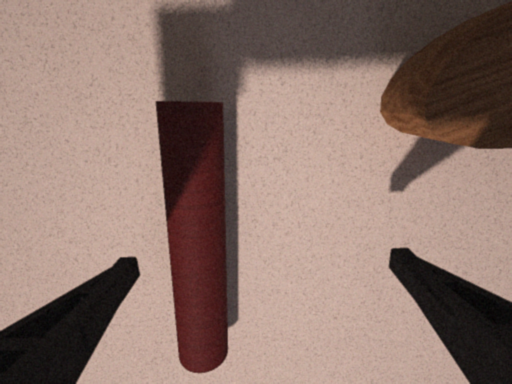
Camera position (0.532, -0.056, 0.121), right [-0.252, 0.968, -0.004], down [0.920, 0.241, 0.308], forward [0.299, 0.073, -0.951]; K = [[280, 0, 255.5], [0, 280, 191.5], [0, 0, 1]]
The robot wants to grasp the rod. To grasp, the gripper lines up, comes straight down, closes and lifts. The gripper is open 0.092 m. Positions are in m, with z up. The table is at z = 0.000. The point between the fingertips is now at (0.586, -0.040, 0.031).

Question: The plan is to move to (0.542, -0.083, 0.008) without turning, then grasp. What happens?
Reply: It's held firmly, and lifts cleanly.
